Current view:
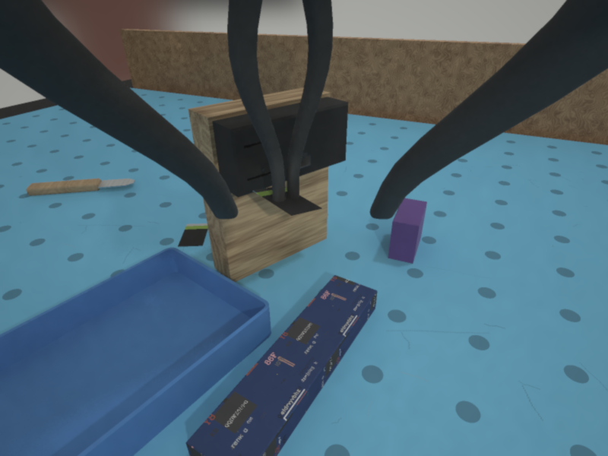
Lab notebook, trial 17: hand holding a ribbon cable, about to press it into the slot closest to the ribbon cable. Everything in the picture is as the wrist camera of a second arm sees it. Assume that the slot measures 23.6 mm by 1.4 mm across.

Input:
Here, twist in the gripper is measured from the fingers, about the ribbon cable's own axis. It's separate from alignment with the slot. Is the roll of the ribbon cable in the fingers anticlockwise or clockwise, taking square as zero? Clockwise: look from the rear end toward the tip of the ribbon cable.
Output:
Clockwise
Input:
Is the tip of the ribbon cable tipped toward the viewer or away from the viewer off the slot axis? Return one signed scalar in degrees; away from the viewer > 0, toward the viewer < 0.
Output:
0.3
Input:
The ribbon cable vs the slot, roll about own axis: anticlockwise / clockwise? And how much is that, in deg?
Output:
8.5° clockwise
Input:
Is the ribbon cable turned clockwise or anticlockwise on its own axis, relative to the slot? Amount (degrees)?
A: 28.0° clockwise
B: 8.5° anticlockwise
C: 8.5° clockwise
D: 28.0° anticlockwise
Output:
C
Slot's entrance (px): (263, 175)
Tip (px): (268, 188)
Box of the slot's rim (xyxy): [247, 169, 277, 181]
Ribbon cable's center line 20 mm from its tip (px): (286, 199)
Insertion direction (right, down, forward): [-0.63, -0.40, 0.66]
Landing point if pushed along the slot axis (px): (259, 182)
